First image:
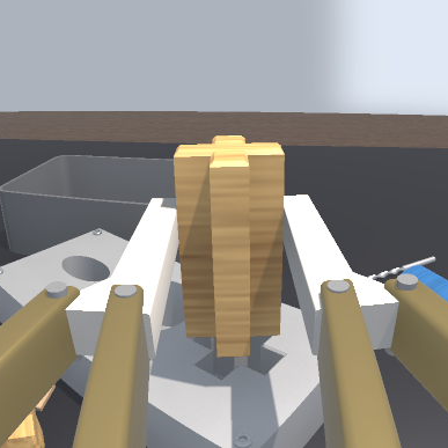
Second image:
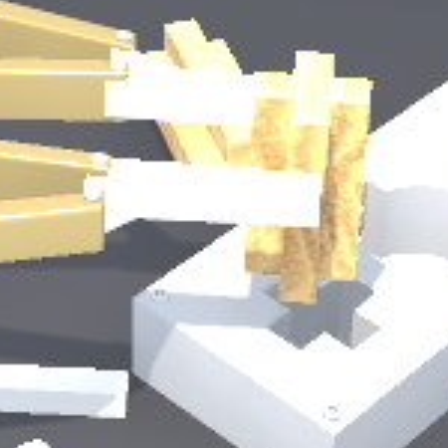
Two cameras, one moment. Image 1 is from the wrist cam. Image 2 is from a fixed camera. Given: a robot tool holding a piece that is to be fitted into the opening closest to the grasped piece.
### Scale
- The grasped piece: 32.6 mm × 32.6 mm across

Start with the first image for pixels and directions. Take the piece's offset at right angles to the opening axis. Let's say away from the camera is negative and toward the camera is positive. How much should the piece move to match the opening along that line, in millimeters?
-7.7 mm
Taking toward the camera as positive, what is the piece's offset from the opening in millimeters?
7.7 mm
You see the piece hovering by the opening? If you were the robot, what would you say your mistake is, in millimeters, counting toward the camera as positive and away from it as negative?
+7.7 mm
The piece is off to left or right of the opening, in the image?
Left
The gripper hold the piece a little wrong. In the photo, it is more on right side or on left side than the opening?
Left side
